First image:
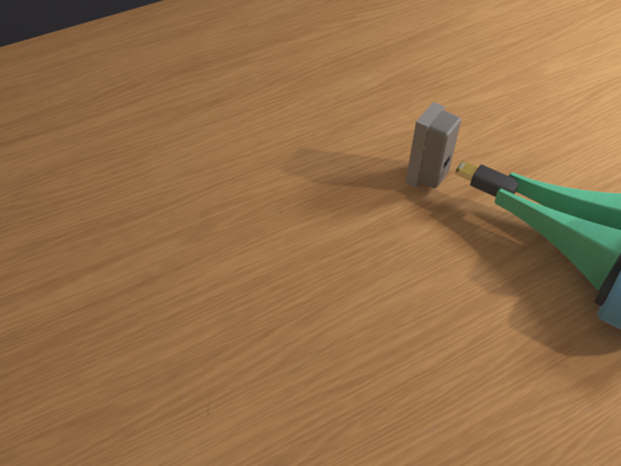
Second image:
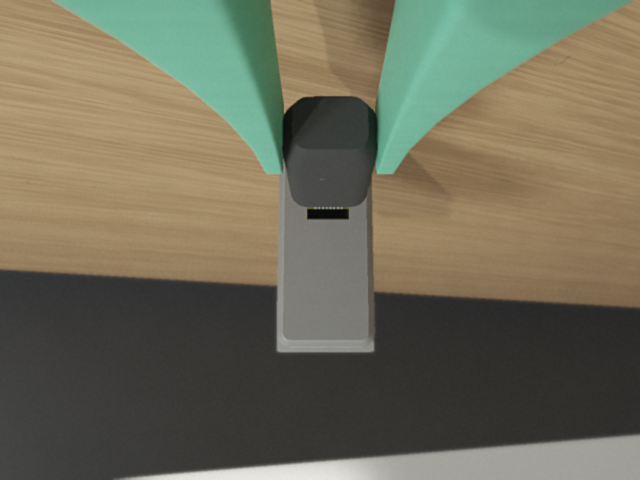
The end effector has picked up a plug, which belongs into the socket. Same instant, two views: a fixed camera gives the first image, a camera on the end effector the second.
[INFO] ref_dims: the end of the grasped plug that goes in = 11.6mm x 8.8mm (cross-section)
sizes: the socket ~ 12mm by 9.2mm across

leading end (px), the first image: (458, 167)
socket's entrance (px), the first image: (446, 162)
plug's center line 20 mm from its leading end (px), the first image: (481, 177)
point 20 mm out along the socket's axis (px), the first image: (468, 171)
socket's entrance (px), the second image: (328, 207)
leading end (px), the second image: (328, 197)
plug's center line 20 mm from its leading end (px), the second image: (329, 173)
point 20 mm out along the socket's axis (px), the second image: (328, 187)
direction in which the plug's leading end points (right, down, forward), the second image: [0.01, 0.21, 0.98]
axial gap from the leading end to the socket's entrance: 11.1 mm
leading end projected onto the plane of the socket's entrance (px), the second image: (328, 208)
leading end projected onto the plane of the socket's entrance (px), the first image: (446, 161)
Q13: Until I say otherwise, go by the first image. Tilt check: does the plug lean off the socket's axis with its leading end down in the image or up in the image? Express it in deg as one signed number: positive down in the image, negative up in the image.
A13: +0.2
